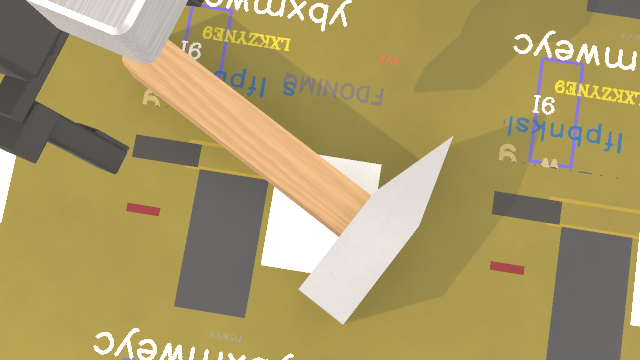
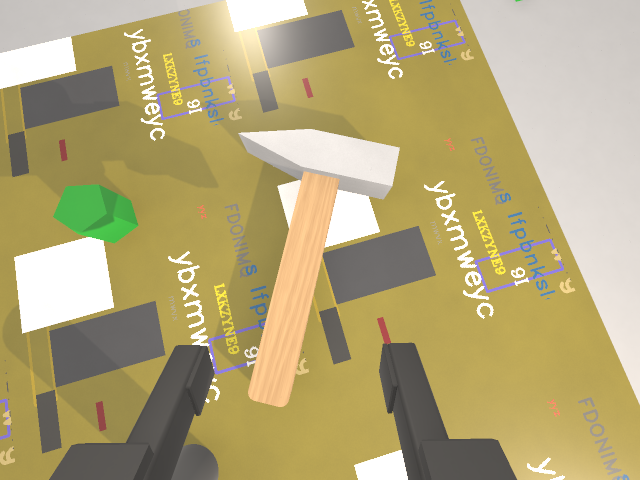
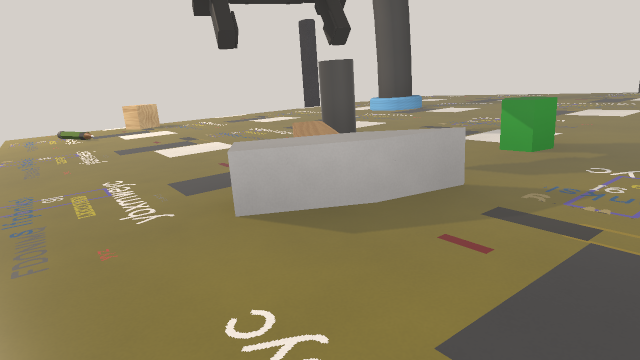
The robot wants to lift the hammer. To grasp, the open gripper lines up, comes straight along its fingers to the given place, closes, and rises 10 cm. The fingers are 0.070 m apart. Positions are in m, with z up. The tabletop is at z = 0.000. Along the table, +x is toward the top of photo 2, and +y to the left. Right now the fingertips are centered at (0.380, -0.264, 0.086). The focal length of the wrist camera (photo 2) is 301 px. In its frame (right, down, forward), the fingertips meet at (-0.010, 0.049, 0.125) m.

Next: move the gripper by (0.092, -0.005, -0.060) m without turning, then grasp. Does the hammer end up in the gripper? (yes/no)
no
